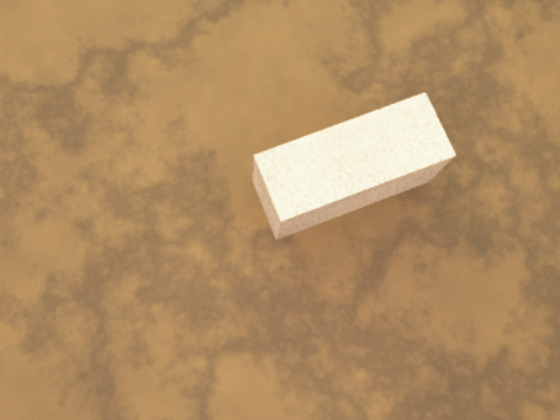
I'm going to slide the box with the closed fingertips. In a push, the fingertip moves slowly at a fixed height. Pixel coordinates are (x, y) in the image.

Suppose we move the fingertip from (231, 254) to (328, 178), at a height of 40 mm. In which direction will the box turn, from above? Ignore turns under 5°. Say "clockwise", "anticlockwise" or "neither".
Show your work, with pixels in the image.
In the image, it goes mostly right.
The center of mass is at (347, 169). Projected to the push's height, it's at (352, 159).
The push's line passes through the center of mass.
Pushing right, through the center of mass, slides it with almost no turn.
Answer: neither
